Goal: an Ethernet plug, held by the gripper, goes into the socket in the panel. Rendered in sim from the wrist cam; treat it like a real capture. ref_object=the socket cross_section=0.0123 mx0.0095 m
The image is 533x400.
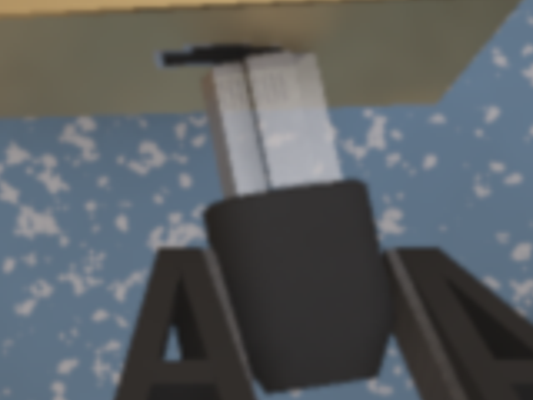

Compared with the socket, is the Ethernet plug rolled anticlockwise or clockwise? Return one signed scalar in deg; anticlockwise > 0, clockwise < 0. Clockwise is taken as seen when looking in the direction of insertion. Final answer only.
-11.7

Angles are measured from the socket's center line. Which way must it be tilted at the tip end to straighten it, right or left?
right

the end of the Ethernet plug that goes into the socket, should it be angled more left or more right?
right
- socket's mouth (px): (216, 57)
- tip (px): (256, 65)
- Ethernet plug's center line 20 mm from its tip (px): (291, 238)
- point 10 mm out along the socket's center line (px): (219, 143)
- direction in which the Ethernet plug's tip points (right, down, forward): [-0.15, -0.97, 0.19]
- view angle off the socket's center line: 77.1 deg
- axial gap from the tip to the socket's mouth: 1 mm
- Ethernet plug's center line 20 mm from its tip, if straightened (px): (262, 240)
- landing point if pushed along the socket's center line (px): (255, 55)
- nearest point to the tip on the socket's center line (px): (217, 66)
